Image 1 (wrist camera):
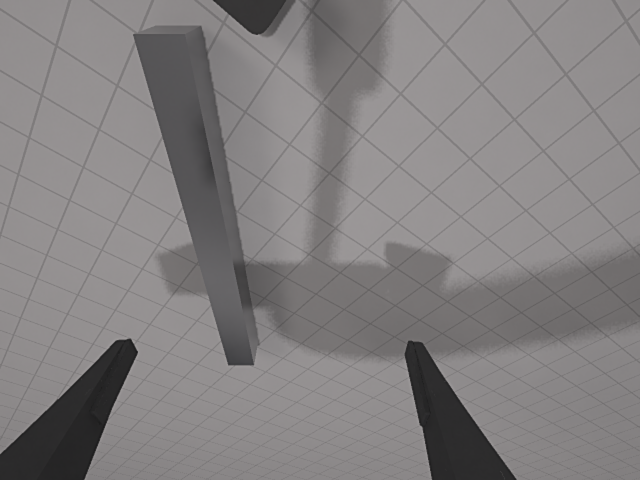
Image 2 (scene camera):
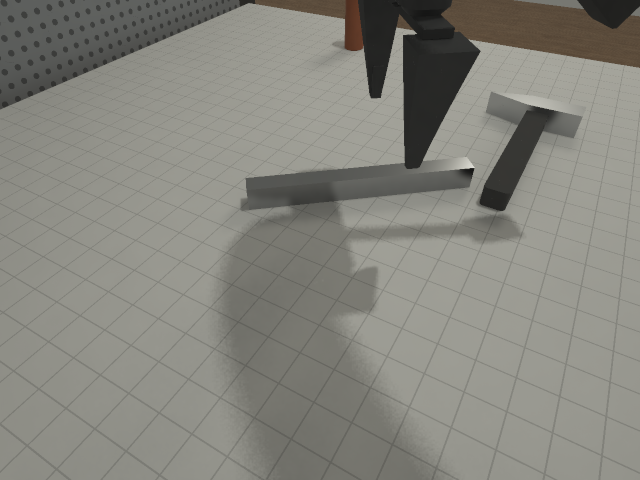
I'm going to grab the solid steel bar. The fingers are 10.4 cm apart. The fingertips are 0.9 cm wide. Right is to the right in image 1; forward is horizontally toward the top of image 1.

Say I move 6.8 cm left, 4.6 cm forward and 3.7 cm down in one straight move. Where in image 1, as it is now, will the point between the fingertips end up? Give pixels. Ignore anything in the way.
[96, 192]

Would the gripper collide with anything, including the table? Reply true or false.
false

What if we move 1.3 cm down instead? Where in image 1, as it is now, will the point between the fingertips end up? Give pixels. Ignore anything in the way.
[273, 319]

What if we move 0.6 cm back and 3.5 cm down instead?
[280, 291]

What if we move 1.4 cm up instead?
[266, 380]

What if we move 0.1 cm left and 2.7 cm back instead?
[273, 384]

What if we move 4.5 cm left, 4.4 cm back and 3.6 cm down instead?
[201, 338]

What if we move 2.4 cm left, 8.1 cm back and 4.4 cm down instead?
[251, 363]

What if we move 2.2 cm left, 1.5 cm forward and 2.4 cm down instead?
[221, 274]
